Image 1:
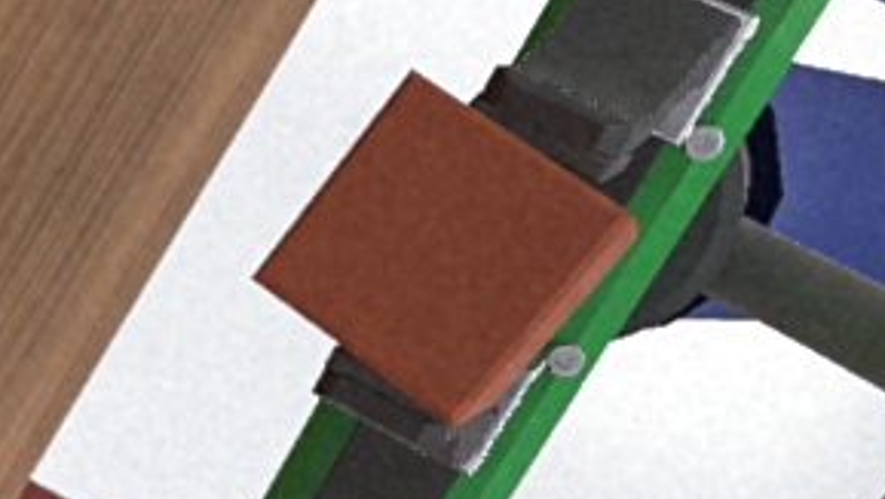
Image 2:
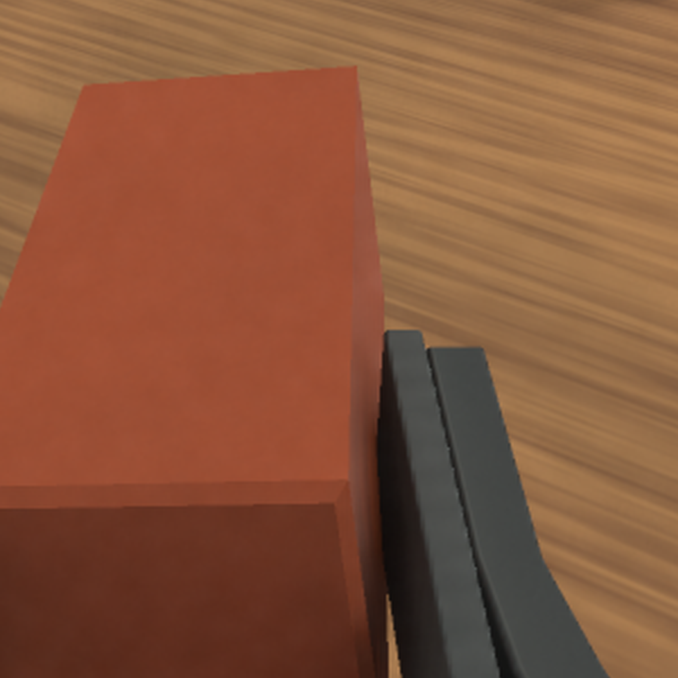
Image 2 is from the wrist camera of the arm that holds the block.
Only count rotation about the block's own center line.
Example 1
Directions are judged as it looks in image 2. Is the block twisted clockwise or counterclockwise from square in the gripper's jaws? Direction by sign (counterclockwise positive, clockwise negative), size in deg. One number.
8

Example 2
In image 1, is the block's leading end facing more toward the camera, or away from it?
toward

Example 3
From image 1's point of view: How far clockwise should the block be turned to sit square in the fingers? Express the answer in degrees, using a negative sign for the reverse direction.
-8
